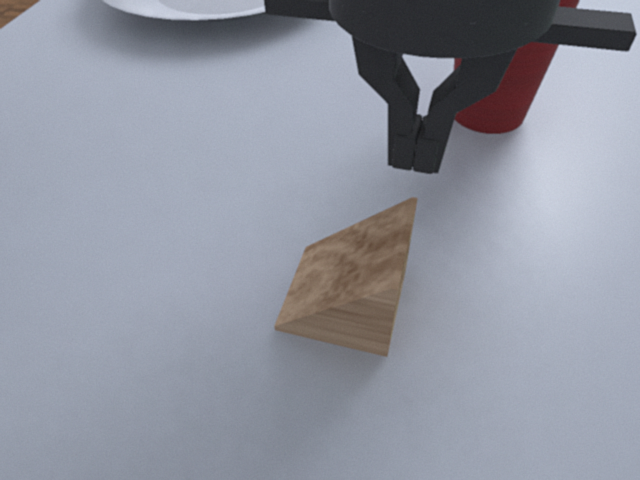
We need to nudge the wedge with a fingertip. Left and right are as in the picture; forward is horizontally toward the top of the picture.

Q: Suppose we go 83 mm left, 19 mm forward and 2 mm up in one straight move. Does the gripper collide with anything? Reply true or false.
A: false
